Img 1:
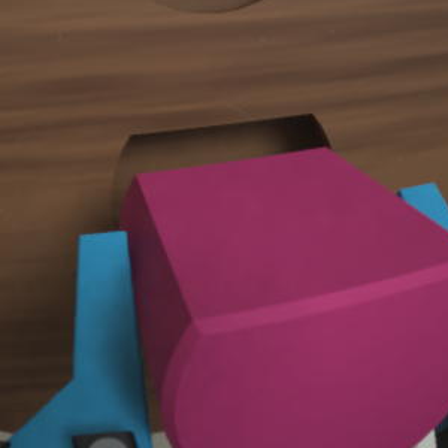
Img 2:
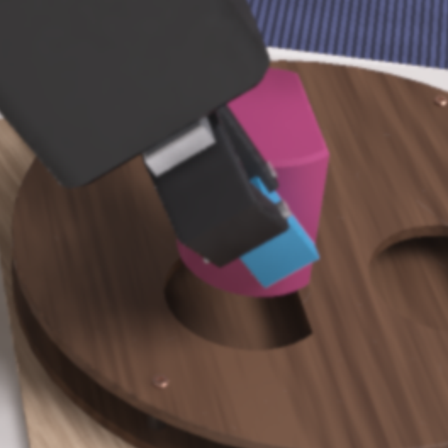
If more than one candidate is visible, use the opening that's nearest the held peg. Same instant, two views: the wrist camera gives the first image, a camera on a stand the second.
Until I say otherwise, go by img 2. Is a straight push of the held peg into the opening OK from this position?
No. Move the held peg 2.1 mm toward the viewer. Then slide it straight in.
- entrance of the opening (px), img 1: (227, 193)
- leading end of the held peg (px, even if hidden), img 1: (235, 221)
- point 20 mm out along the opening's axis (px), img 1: (255, 235)
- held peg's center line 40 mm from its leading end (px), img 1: (326, 351)
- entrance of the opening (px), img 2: (247, 292)
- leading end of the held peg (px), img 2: (251, 247)
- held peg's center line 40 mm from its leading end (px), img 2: (266, 131)
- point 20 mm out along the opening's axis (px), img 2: (253, 236)
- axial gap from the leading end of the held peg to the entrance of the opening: 14.4 mm
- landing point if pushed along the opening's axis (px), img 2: (247, 287)
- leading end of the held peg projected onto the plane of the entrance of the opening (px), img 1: (217, 192)
